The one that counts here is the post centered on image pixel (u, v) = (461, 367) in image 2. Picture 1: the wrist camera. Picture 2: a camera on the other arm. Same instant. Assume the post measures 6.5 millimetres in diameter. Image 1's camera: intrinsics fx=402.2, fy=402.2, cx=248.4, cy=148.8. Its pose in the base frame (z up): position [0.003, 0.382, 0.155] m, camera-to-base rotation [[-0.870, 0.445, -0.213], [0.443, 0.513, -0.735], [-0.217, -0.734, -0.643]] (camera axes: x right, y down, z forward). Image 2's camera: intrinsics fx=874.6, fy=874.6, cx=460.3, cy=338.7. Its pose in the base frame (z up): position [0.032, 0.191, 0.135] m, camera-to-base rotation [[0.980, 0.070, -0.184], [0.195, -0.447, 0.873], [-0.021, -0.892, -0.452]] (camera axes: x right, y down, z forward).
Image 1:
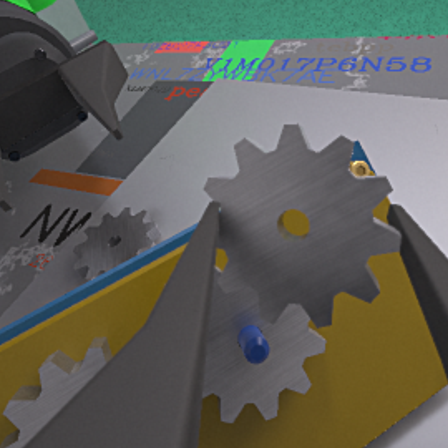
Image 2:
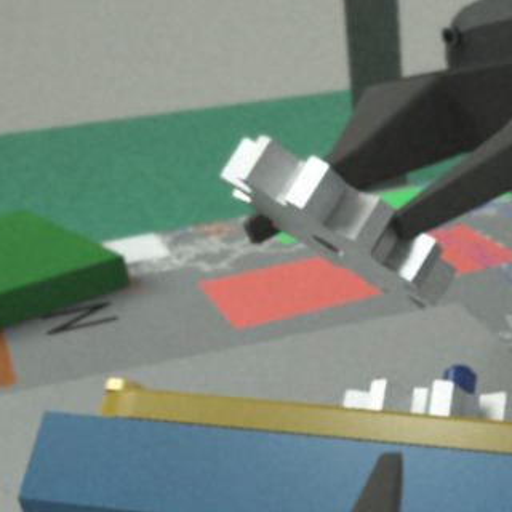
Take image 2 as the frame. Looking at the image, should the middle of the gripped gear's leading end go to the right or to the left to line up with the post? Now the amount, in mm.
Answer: Right, 27.7 mm

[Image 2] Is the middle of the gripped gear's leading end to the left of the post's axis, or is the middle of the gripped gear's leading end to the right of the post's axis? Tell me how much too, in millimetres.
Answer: Left, 27.7 mm

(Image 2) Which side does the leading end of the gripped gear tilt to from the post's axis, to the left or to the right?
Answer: Left

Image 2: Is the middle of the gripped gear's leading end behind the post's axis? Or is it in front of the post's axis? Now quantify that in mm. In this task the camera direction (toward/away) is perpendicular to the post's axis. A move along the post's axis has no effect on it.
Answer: In front, 18.9 mm

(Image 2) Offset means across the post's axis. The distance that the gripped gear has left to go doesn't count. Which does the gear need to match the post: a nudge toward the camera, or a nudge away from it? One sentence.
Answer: It needs a nudge away from the camera.

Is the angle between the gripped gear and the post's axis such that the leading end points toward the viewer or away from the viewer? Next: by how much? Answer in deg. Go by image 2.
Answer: Away, 14°

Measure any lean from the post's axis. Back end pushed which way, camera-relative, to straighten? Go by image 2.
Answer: Away from the camera.
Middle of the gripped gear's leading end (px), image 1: [298, 220]
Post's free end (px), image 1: [258, 352]
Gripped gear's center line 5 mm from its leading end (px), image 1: [295, 223]
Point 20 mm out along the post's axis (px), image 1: [278, 391]
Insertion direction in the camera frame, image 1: [-0.18, 0.11, 0.98]
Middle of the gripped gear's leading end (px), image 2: [329, 246]
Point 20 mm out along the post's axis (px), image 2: [474, 274]
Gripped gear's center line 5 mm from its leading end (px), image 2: [343, 222]
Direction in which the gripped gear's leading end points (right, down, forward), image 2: [-0.51, 0.85, -0.12]
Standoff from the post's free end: 11.9 mm
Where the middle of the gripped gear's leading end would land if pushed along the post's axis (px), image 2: [316, 308]
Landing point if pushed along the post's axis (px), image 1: [284, 217]

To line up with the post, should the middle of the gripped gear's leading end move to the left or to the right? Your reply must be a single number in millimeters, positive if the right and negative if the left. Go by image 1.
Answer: -7.0

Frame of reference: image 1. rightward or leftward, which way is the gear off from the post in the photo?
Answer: rightward

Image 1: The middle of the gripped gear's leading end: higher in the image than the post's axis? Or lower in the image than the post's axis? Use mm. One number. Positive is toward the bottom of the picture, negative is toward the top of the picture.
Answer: -32.8

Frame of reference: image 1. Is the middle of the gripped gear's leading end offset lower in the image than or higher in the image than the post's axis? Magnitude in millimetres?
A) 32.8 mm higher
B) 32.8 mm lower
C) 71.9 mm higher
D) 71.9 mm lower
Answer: A
